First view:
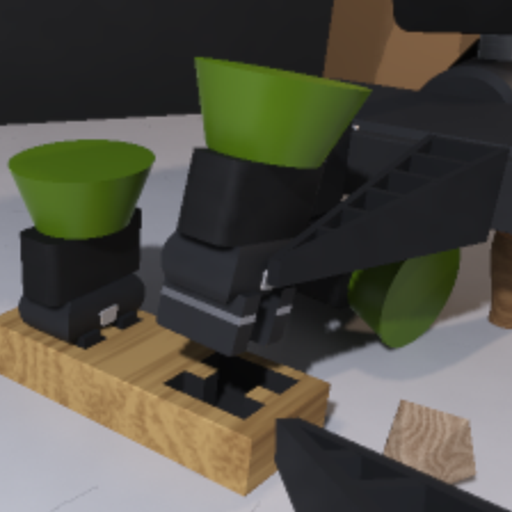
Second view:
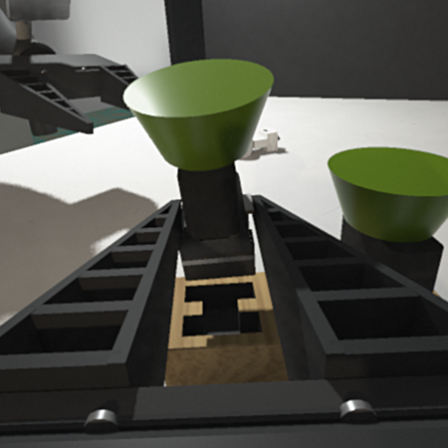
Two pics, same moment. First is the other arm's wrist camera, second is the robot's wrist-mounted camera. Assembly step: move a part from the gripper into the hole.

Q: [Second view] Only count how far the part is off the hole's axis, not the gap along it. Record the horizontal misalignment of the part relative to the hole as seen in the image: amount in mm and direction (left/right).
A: 1.1 mm right
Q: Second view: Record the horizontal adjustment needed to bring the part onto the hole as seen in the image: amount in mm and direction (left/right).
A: 1.1 mm left
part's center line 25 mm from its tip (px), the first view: (237, 256)
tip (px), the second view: (219, 254)
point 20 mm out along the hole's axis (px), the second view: (217, 269)
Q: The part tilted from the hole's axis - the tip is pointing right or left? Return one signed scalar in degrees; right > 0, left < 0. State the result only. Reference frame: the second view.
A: +2
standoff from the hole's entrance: 21.3 mm
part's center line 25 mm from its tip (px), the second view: (213, 210)
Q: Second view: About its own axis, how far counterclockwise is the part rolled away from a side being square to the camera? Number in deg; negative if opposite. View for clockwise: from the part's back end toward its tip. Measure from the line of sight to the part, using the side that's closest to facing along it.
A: -2
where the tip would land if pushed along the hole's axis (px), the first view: (212, 391)
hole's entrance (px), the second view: (220, 306)
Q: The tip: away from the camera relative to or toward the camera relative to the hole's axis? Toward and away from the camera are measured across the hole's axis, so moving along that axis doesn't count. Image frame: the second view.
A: away
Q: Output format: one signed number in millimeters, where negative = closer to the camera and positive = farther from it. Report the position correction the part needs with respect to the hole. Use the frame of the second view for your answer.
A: -9.1
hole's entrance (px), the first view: (231, 382)
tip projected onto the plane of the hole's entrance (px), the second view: (221, 293)
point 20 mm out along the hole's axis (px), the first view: (237, 328)
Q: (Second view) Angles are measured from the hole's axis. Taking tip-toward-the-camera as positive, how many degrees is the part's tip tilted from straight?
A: -12 degrees
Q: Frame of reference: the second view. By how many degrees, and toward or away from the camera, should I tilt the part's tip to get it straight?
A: 12 degrees, toward the camera.
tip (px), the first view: (218, 333)
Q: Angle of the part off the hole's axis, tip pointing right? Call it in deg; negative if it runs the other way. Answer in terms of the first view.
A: -8
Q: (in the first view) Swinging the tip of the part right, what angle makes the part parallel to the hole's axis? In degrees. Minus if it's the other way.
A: +8
